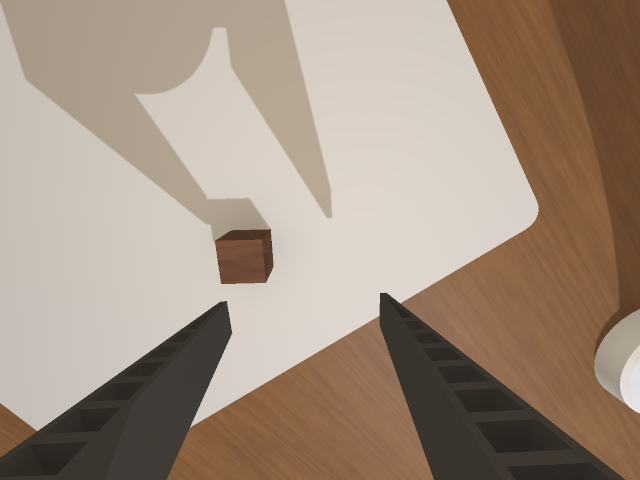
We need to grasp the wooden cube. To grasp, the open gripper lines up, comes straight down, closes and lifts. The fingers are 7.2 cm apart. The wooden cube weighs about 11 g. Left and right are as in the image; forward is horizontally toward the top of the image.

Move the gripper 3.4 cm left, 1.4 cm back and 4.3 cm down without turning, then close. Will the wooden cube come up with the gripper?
No
